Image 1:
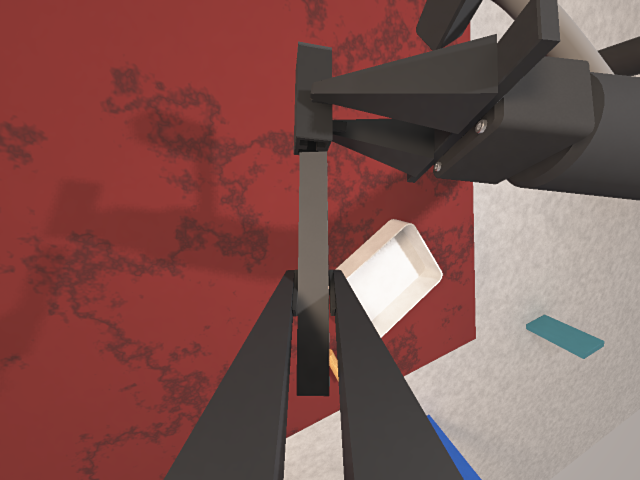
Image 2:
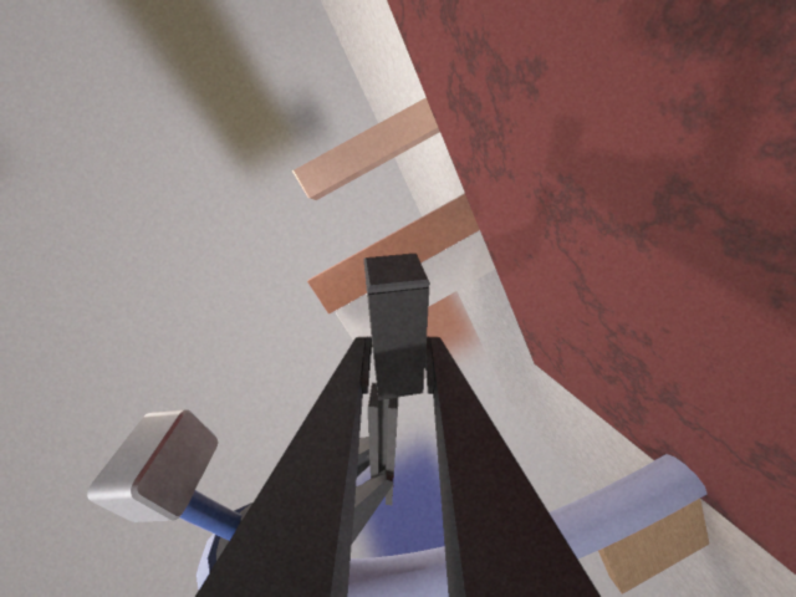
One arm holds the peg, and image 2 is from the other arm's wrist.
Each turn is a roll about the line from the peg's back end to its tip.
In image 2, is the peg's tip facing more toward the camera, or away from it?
toward

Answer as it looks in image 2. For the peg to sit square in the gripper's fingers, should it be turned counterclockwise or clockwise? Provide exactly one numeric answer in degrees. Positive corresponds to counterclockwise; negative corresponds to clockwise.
4.2
